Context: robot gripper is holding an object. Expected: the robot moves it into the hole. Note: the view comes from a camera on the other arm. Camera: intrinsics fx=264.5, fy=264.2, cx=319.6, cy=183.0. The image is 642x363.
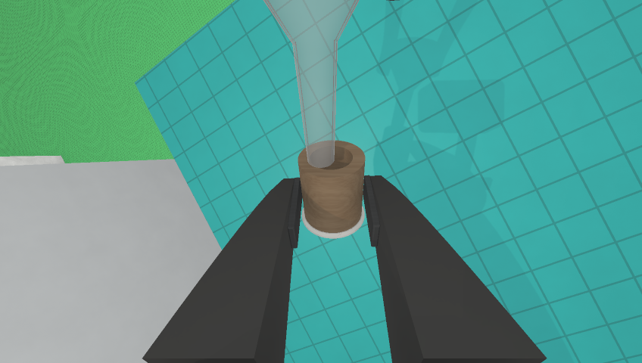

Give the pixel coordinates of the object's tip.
(320, 159)
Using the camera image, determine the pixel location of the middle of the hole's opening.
(331, 157)
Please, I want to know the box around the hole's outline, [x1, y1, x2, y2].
[309, 146, 352, 169]
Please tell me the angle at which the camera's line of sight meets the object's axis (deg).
54°
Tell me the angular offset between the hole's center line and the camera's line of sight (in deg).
56°
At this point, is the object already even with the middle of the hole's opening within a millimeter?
yes
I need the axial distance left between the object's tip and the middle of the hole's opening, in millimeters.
0.3 mm
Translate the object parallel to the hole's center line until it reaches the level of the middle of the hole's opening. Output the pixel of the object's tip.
(321, 160)
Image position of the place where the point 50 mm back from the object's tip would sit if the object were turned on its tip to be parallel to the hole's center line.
(312, 20)
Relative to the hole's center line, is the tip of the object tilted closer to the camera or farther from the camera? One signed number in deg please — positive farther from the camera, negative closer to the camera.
+2
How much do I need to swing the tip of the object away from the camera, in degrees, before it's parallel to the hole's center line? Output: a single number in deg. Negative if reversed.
-2
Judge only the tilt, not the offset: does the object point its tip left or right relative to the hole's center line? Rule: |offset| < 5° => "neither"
neither
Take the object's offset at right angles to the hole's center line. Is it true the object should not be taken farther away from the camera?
No
